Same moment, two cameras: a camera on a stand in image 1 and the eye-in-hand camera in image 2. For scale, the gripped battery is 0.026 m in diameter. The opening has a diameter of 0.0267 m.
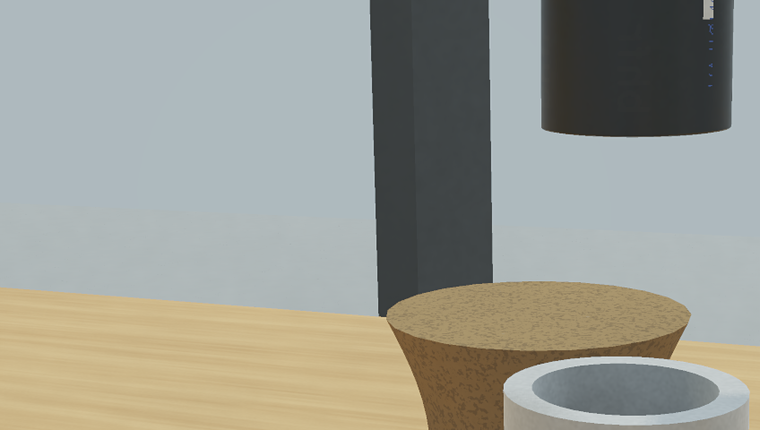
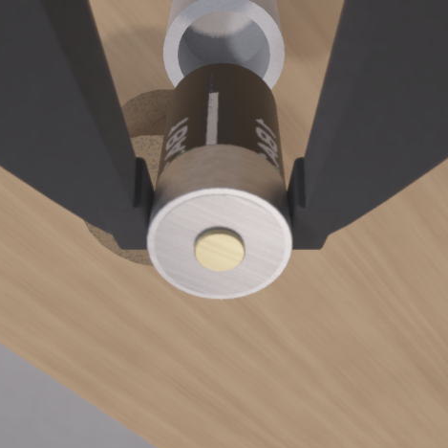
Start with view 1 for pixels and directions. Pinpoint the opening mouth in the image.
(624, 387)
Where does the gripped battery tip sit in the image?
(635, 128)
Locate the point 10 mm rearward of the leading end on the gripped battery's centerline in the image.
(635, 56)
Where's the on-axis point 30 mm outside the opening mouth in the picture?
(624, 182)
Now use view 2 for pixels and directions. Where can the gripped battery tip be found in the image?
(222, 113)
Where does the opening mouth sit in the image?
(223, 56)
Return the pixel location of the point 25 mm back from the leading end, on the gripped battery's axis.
(221, 170)
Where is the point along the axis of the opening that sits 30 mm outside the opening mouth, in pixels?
(223, 105)
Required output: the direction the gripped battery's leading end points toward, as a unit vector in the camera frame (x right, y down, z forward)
[0.01, -0.62, 0.78]
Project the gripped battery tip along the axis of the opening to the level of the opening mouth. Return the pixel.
(223, 49)
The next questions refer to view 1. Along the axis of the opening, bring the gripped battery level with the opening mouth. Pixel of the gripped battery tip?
(634, 390)
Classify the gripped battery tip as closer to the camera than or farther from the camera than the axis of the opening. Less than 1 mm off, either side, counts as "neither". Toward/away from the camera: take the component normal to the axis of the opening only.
Closer
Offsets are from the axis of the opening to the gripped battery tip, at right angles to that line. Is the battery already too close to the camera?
Yes
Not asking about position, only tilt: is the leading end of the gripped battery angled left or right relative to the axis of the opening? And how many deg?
0°
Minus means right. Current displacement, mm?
-1 mm
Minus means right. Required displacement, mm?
1 mm
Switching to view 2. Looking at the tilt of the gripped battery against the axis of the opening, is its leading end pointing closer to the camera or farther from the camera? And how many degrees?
0°
